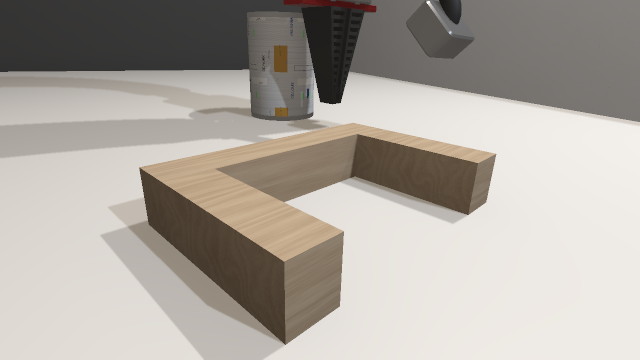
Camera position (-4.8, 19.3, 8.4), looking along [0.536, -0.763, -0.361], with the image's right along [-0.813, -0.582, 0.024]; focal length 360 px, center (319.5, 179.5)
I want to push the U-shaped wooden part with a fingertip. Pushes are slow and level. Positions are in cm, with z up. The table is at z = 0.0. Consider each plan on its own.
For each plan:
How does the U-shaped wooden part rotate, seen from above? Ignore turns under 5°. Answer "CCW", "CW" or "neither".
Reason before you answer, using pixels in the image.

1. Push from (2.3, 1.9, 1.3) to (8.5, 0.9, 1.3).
Center of mass: (315, 180)
Path: (397, 181) to (316, 156)
Looking along the push, its line passes 3.4 cm right of the center of mass.
Pushing on the right turns it counterclockwise.
Answer: CCW

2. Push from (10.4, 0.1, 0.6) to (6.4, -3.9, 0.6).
Center of mass: (315, 180)
Path: (301, 157) to (377, 155)
Looking along the push, its line passes 6.6 cm left of the center of mass.
Pushing on the left turns it clockwise.
Answer: CW

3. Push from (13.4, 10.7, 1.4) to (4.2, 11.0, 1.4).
Center of mass: (315, 180)
Path: (130, 179) to (251, 237)
Looking along the push, its line passes 6.2 cm right of the center of mass.
Pushing on the right turns it counterclockwise.
Answer: CCW

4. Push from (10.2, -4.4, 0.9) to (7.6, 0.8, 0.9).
Center of mass: (315, 180)
Path: (338, 142) to (328, 165)
Looking along the push, its line passes 0.1 cm left of the center of mass.
The fingertip meets that side 54° from head-on, so it slides along it, and the force ends up left of the center of mass.
That turns it clockwise.
Answer: CW

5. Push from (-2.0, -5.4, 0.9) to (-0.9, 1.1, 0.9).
Center of mass: (315, 180)
Path: (506, 170) to (460, 198)
Looking along the push, its line passes 6.0 cm left of the center of mass.
Pushing on the left turns it clockwise.
Answer: CW
